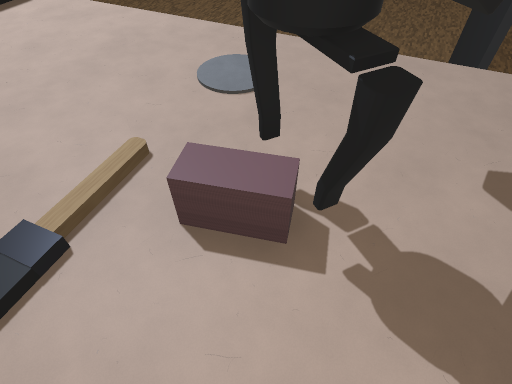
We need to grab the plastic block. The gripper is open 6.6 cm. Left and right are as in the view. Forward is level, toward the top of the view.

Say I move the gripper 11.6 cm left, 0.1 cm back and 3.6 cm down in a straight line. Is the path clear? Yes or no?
No
